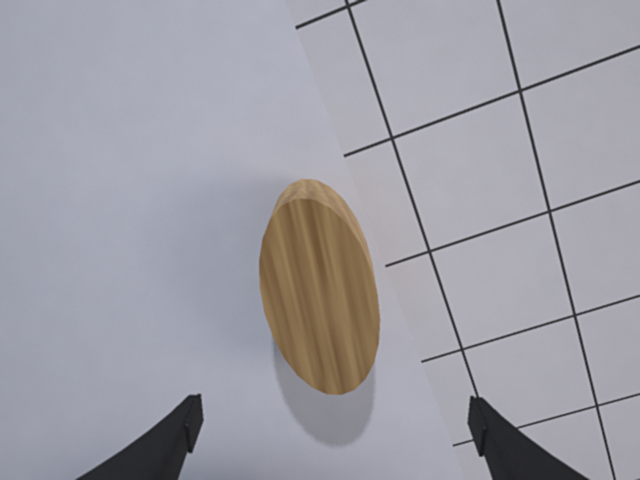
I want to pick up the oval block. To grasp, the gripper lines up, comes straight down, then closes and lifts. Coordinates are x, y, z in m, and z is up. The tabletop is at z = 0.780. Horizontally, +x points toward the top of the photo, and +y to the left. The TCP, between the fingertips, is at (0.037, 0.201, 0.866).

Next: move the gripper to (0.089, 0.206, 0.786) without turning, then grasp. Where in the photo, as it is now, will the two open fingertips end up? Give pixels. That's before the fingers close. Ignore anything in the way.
(227, 173) and (420, 172)

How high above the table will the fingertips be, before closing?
0.006 m

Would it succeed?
No

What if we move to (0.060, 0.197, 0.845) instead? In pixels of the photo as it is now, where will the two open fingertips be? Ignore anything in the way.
(224, 304) and (471, 305)

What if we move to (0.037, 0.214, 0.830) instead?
(189, 342) and (406, 343)
